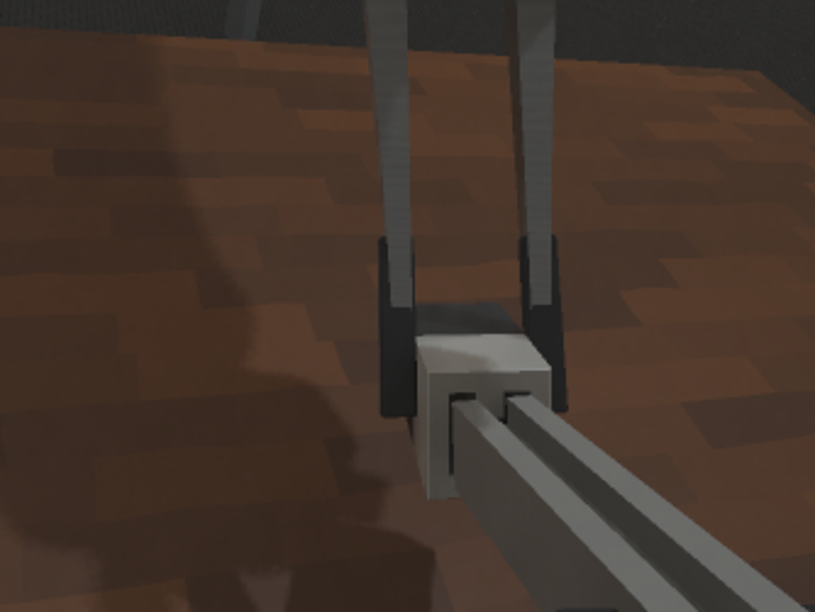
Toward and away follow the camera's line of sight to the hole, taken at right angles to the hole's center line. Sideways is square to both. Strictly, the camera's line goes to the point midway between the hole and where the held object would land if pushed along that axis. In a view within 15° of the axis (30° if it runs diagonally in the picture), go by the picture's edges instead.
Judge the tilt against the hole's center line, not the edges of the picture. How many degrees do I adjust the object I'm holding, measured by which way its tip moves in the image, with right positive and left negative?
7.2°
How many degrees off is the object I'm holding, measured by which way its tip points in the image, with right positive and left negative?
-7.2°
